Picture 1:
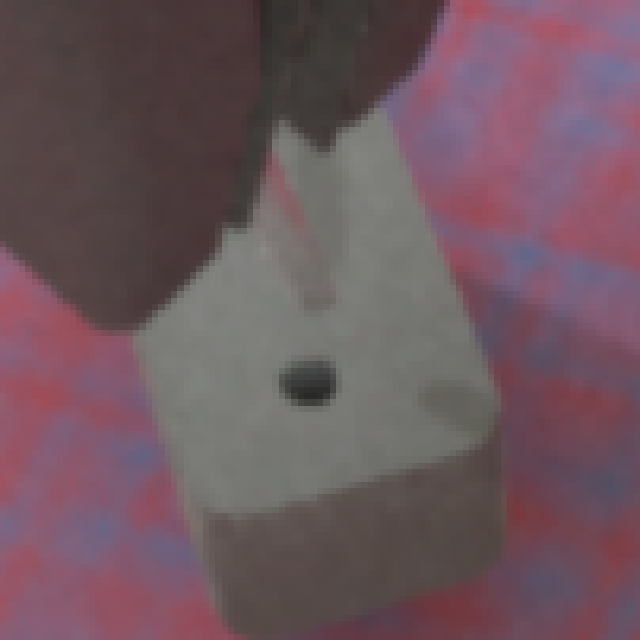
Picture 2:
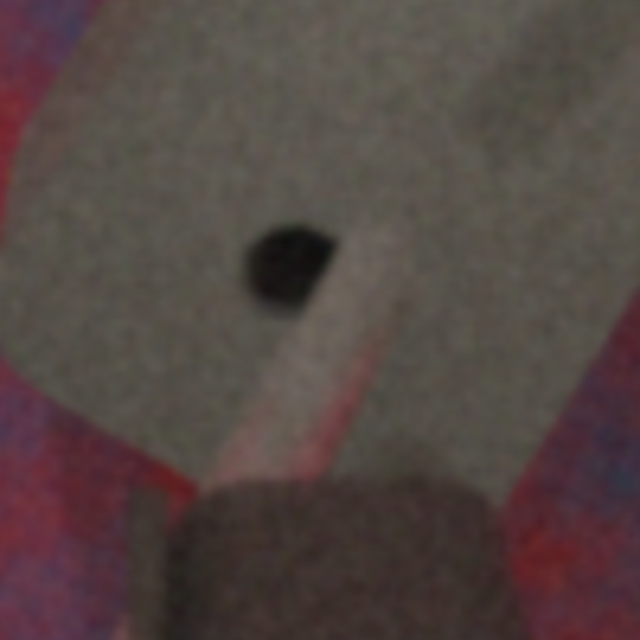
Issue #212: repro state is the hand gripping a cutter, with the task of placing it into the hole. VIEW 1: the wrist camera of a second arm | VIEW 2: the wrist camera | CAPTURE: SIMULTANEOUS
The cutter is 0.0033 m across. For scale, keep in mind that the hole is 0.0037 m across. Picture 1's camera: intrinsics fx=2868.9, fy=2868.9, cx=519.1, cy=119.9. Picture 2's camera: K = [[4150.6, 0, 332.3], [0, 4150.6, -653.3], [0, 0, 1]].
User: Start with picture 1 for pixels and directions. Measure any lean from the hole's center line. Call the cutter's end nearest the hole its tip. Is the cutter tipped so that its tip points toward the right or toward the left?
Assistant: Its tip points toward the right.
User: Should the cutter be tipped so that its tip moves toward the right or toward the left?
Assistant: Its tip should move toward the left.
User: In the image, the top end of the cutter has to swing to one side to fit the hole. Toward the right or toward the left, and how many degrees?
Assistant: Toward the right, 8°
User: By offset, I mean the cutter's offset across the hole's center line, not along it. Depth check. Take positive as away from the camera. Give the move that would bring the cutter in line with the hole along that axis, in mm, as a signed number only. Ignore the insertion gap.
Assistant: -3.5
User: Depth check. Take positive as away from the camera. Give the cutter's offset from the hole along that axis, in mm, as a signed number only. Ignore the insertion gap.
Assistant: +3.5
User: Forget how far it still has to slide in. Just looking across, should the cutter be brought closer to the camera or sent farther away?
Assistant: closer
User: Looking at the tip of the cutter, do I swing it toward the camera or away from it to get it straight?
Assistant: Toward
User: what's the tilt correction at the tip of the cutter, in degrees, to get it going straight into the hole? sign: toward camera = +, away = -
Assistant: +13°
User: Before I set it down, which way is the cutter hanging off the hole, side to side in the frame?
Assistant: Right
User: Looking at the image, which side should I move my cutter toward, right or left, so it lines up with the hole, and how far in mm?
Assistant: Left, 1.0 mm
